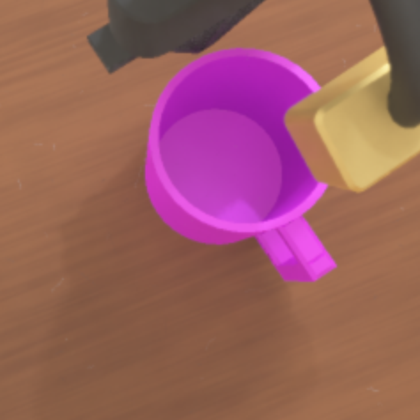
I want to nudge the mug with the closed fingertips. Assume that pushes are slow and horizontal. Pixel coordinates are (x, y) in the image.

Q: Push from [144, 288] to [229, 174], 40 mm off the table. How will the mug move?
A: It slides along with almost no turn.
